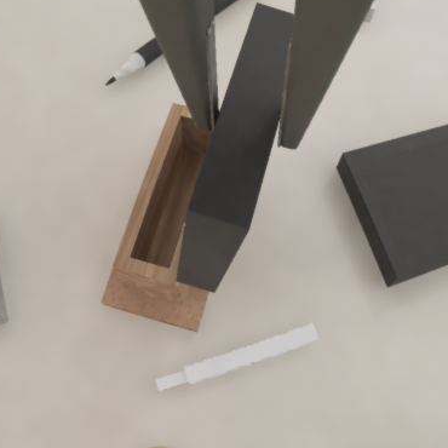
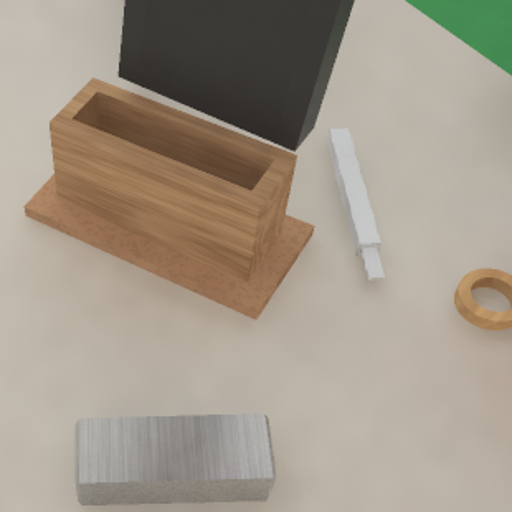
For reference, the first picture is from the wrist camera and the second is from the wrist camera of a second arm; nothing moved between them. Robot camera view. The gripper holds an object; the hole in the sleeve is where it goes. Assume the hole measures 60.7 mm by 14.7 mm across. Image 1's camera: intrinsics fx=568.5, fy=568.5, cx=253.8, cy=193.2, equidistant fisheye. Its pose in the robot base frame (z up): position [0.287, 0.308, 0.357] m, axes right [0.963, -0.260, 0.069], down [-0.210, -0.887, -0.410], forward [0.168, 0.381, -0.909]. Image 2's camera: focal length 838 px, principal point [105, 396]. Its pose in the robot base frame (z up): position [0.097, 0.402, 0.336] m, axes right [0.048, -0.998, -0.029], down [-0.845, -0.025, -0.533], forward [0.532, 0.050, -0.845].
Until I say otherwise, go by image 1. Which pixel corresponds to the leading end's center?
[218, 208]

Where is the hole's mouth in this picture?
[174, 187]

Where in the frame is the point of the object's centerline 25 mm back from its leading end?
[226, 183]

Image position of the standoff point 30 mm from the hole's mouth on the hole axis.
[169, 148]

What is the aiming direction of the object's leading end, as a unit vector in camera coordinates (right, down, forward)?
[-0.16, 0.34, 0.93]

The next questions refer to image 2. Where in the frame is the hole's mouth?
[170, 138]

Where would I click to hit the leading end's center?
[214, 102]

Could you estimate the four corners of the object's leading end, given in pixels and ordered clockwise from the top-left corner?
[117, 77], [140, 56], [313, 128], [294, 152]

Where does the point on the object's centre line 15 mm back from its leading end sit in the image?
[223, 57]

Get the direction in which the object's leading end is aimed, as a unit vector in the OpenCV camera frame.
[-0.07, 0.59, 0.81]

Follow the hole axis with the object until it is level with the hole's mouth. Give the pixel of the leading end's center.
[213, 108]

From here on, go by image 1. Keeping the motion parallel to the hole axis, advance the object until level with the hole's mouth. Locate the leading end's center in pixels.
[218, 211]

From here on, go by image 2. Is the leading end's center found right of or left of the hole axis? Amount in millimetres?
12.2 mm right

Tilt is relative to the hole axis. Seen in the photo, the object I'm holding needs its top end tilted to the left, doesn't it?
Yes

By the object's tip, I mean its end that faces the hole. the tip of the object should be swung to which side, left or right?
right

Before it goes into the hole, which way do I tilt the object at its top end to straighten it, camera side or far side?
Camera side

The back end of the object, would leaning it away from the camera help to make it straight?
No

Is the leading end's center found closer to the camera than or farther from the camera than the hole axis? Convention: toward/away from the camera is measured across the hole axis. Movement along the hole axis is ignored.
Farther

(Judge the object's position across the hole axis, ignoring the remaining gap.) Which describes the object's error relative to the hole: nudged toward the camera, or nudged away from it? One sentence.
It's nudged away from the camera.

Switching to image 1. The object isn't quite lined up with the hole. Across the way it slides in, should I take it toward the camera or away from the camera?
away

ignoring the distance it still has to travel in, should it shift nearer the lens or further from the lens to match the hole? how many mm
further from the lens, 10.5 mm

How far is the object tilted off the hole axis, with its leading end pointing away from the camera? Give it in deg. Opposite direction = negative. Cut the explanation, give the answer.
5

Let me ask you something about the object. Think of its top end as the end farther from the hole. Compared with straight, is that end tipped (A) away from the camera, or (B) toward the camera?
B
